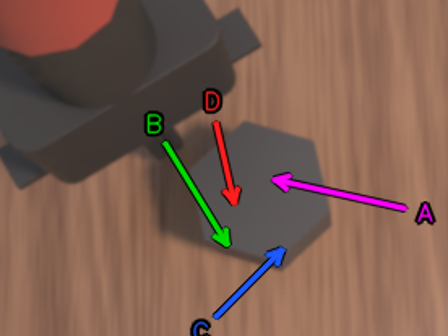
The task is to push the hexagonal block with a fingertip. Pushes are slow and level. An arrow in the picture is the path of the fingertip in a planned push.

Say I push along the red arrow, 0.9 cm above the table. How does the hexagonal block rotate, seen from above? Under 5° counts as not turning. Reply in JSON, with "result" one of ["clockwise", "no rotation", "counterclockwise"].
{"result": "counterclockwise"}
